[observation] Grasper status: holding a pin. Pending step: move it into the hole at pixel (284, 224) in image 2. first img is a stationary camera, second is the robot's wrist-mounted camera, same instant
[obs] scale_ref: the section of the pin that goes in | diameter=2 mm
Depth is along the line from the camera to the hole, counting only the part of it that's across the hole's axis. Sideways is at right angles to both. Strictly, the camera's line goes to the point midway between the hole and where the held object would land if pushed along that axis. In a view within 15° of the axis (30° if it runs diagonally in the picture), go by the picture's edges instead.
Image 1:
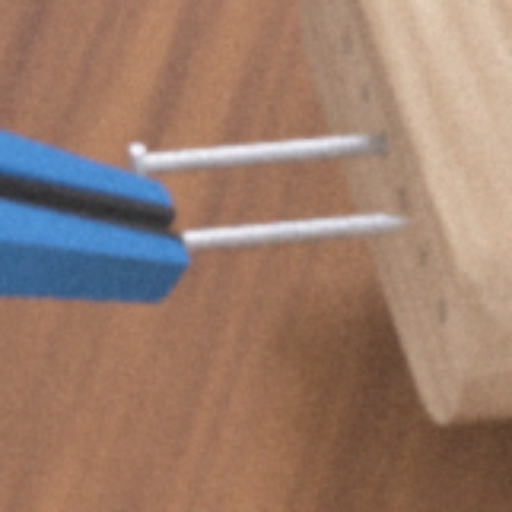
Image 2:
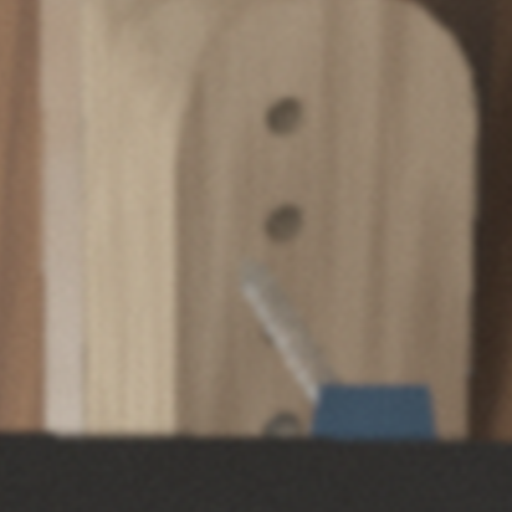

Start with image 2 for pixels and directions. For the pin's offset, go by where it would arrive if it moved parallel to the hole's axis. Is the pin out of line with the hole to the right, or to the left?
left
